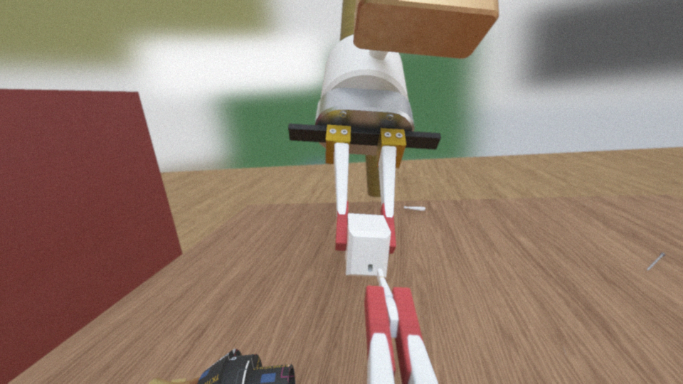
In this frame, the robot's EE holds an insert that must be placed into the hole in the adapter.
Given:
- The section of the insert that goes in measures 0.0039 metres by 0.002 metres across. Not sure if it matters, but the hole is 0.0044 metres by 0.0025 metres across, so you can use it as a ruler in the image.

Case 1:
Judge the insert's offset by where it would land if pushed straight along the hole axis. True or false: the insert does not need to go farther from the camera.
False

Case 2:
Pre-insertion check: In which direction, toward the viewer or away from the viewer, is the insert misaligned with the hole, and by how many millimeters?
Toward the viewer, 8 mm

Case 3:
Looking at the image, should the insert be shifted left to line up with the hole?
Yes

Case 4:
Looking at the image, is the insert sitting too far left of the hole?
No

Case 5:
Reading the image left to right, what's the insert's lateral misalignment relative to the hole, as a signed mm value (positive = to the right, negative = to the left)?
+4 mm
